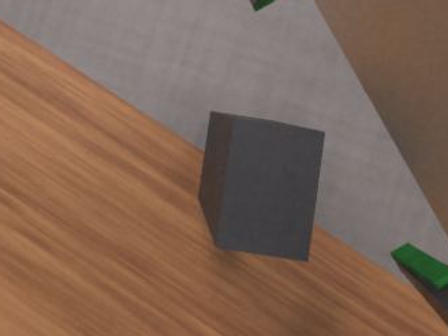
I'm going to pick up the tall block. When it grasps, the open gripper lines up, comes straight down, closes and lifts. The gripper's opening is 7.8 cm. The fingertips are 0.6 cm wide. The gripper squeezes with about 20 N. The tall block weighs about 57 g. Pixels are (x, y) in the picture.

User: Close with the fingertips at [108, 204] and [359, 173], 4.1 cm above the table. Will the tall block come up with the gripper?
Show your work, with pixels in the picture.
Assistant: Way in: clear.
The fingers overlap it by 4.5 cm from their tips.
Width at the pads: 2.4 cm
Once gripped, the pads press on it about 10° from head-on.
Weight: about 57 g
Center of mass: [249, 171], 0.5 cm horizontally from the middle of where it's gripped
The pads can hold that.
Answer: Yes.
